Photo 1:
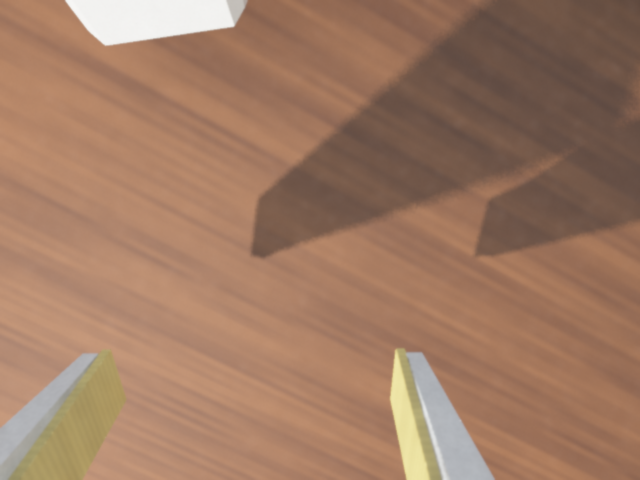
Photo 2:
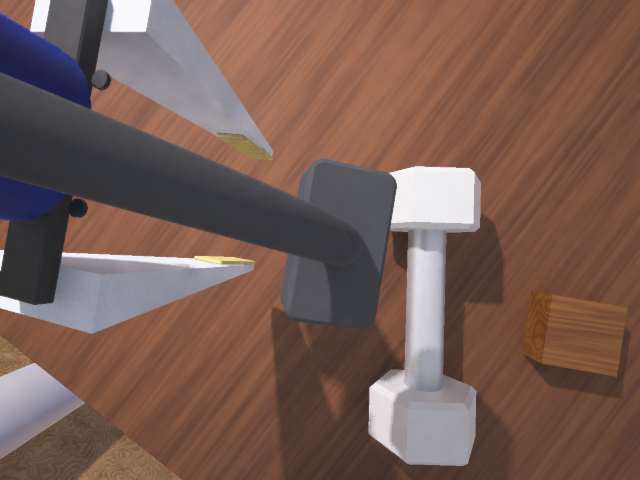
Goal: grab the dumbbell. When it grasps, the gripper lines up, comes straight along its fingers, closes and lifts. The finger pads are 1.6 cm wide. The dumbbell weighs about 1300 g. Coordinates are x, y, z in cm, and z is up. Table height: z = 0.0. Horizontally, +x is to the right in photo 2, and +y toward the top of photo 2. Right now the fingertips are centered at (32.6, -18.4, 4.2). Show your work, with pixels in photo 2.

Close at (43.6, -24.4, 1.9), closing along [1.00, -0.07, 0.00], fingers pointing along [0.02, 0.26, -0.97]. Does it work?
Open fingertips: (374, 296) and (466, 302)
Their height above the table: 1.9 cm
Way in: clear.
The fingers overlap it by 2.6 cm from their tips.
Width at the pads: 2.4 cm
Once gripped, the pads press on it head-on.
Weight: about 1300 g
Center of mass: (425, 307)
The pads can hold that.
Answer: Yes.
